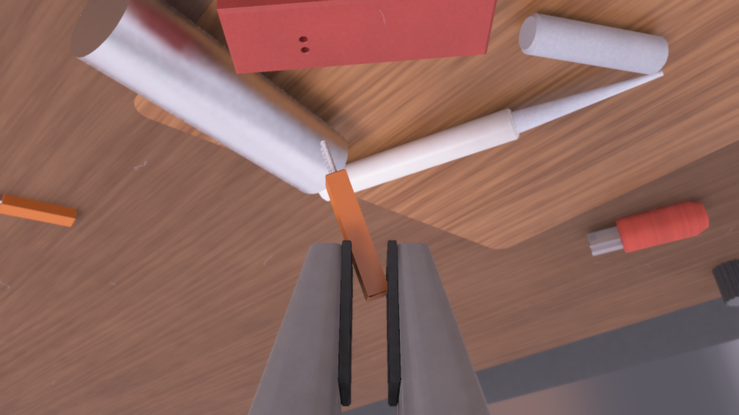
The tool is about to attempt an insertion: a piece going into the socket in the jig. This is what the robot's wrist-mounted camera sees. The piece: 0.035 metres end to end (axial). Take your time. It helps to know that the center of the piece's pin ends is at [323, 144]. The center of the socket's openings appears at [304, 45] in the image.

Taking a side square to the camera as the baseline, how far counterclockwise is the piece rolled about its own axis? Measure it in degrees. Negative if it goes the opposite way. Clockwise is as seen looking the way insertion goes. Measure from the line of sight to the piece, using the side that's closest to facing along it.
-6

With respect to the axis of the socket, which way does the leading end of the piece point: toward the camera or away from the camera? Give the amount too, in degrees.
Toward, 14 degrees

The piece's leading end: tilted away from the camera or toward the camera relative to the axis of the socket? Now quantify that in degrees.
Toward, 14 degrees

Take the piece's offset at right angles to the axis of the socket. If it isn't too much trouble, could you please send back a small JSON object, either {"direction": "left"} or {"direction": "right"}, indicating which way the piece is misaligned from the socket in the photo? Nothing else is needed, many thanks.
{"direction": "right"}

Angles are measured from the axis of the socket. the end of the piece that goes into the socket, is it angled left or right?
left
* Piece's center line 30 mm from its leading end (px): [369, 274]
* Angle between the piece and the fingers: 27 degrees
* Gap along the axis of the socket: 29.5 mm
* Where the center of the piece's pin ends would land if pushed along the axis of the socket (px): [317, 45]
